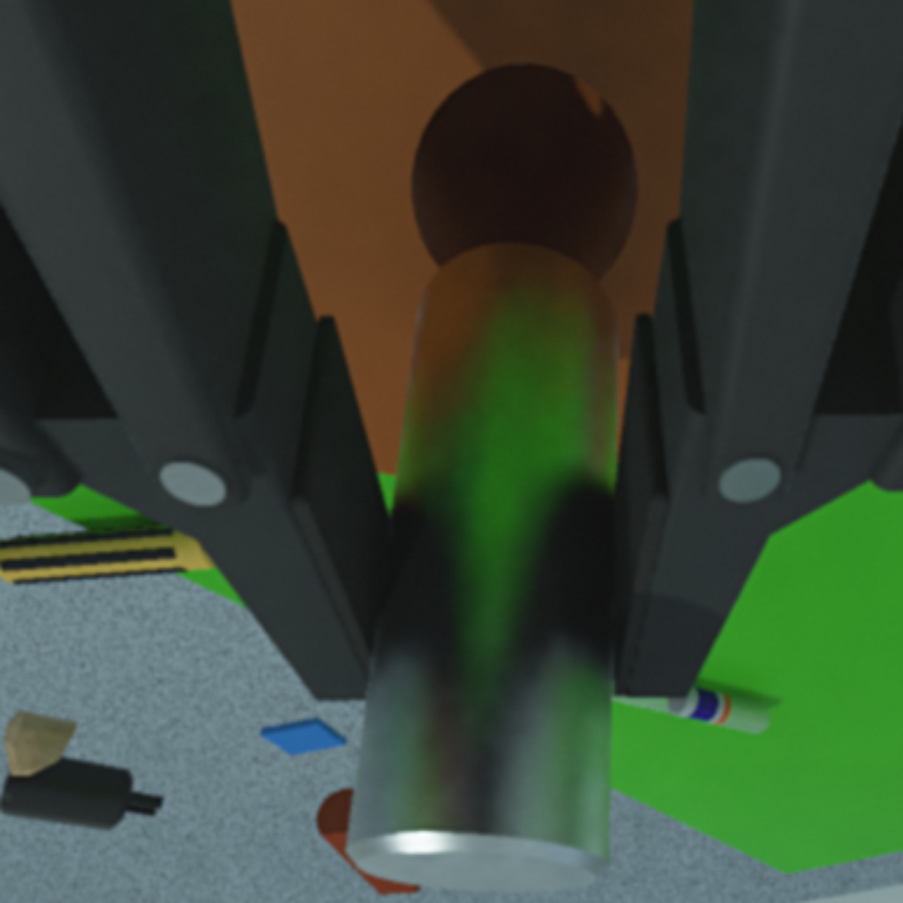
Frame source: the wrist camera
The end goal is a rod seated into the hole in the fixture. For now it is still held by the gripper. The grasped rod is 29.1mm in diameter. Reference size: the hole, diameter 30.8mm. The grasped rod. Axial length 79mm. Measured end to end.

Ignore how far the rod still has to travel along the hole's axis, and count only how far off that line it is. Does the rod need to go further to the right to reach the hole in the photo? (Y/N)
Y

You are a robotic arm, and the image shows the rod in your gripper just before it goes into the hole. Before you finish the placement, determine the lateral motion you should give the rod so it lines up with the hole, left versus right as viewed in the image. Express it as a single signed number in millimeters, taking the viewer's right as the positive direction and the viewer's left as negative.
+1.7 mm

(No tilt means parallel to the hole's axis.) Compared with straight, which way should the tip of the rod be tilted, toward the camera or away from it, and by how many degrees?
Away from the camera, 6°

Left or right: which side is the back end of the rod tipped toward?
Left

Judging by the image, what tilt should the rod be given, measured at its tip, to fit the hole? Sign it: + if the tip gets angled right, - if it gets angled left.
-5°

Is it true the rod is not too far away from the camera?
No

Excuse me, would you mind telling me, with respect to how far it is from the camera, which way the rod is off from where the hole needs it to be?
Too far from the camera

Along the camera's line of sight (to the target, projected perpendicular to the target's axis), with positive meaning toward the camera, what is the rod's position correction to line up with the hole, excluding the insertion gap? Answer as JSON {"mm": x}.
{"mm": 11.7}
